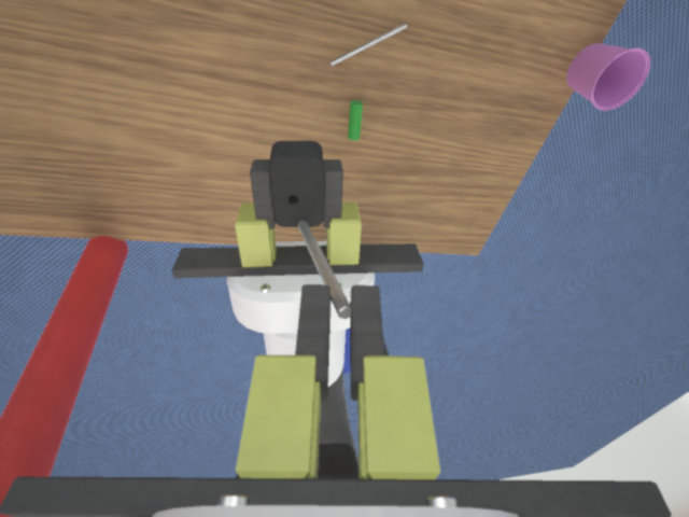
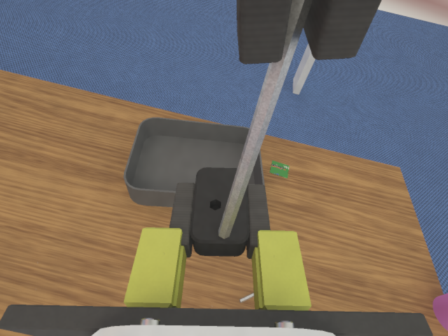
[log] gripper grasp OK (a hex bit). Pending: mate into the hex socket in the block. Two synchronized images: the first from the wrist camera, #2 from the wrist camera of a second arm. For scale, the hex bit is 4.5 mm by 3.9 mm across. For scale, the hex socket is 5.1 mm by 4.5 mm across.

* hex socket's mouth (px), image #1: [293, 199]
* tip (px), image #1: [302, 224]
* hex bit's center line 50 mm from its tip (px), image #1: [326, 274]
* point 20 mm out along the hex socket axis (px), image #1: [291, 228]
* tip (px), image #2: [223, 234]
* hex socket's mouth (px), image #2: [215, 204]
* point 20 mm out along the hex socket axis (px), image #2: [215, 175]
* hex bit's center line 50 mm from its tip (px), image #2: [265, 105]
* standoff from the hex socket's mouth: 0.9 mm
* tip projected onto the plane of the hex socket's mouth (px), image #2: [223, 235]
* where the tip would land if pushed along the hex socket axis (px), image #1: [302, 223]
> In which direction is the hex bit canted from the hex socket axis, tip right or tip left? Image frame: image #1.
left
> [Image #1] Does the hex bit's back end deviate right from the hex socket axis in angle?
yes
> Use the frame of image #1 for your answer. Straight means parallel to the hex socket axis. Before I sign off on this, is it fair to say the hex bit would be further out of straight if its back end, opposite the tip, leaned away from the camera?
No
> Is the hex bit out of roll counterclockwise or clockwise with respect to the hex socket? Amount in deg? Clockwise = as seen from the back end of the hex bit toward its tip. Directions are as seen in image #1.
counterclockwise, 2 degrees
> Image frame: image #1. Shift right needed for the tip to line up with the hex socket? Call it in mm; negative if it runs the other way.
-4.3
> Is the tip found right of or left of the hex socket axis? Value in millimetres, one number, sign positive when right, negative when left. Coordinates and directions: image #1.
4.3
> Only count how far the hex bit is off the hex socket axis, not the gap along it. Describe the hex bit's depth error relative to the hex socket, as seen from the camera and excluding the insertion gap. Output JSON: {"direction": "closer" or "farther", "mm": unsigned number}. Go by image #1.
{"direction": "farther", "mm": 12.2}
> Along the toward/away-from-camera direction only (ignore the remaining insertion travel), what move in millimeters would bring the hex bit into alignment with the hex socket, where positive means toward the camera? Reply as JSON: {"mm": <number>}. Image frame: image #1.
{"mm": 12.2}
